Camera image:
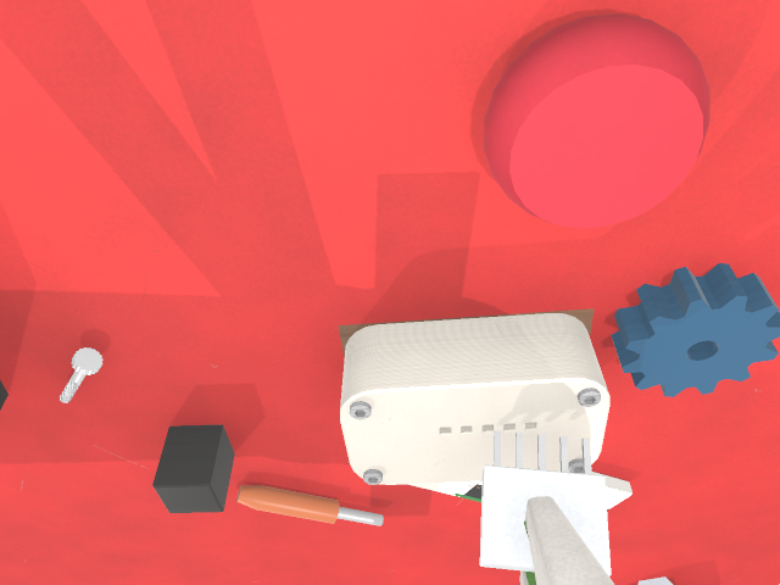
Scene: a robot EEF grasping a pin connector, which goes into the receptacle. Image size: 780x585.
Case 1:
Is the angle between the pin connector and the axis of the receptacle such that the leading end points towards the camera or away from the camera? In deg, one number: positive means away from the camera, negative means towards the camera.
-19
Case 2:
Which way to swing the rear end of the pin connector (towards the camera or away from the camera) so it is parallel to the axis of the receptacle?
towards
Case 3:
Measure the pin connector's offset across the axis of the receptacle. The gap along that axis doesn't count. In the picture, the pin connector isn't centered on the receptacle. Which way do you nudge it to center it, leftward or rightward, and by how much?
Leftward, 11.9 mm
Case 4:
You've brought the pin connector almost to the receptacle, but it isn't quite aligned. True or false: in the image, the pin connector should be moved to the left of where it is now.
True
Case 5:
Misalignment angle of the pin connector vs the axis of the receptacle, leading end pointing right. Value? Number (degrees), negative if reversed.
10
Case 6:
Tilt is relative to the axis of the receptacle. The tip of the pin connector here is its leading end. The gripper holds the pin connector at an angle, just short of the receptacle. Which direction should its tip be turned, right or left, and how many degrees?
Left, 10 degrees
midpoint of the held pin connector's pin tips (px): [541, 435]
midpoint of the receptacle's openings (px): [488, 428]
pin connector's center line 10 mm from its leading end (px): [542, 478]
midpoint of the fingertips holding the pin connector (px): [534, 537]
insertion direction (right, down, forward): [0.01, -0.63, 0.77]
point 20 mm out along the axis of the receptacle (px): [499, 503]
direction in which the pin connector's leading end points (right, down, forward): [0.10, -0.86, 0.49]
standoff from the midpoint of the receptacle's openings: 2.5 mm
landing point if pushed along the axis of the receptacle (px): [539, 427]
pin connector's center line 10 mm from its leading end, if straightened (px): [549, 471]
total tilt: 22 degrees
